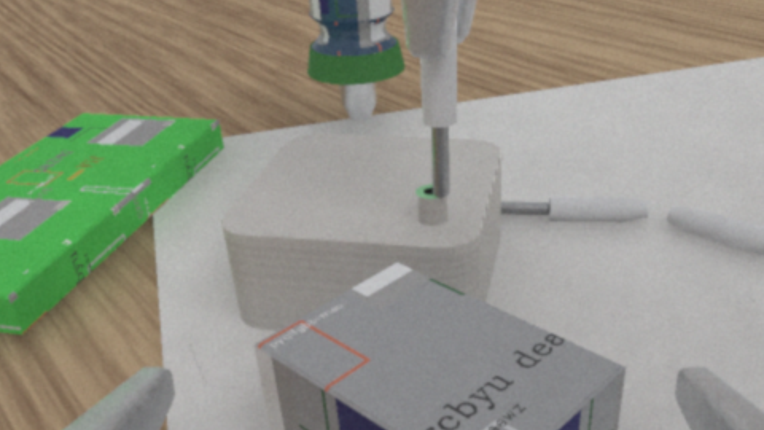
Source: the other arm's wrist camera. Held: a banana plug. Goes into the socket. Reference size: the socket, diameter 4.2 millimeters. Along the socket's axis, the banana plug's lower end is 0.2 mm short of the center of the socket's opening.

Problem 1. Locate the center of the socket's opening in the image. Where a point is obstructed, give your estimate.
(432, 191)
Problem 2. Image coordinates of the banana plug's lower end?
(441, 195)
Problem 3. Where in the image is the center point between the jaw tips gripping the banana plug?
(438, 47)
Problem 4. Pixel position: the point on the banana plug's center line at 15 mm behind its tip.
(440, 134)
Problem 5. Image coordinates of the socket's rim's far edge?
(432, 187)
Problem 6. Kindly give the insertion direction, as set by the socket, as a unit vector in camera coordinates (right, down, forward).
[0.04, 0.83, 0.55]
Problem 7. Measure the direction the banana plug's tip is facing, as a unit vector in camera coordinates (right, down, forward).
[0.03, 0.84, 0.54]
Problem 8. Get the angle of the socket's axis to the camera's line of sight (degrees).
64°
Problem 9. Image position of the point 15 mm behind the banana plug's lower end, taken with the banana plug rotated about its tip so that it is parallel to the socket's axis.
(439, 134)
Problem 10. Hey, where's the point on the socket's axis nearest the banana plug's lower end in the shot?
(432, 190)
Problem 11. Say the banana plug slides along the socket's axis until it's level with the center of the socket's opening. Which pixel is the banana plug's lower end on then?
(441, 196)
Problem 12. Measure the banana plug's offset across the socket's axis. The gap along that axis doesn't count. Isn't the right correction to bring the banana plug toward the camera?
No
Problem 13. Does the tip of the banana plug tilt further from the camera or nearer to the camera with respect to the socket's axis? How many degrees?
nearer, 1°
